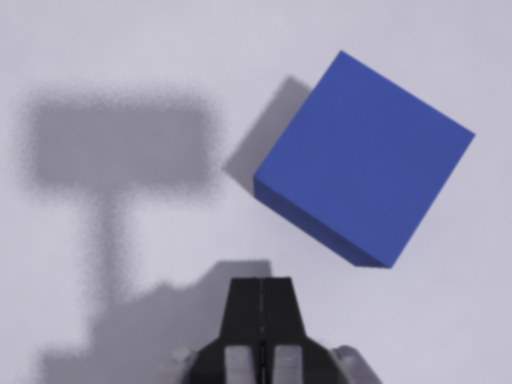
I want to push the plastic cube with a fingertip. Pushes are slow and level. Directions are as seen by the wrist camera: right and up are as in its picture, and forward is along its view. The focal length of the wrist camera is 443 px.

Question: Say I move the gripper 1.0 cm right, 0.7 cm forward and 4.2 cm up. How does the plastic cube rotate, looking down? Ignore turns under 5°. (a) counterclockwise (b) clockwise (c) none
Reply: b

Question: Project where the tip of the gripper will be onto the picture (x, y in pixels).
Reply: (288, 179)

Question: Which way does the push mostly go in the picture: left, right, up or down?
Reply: up

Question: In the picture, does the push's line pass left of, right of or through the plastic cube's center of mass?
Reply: Left of it
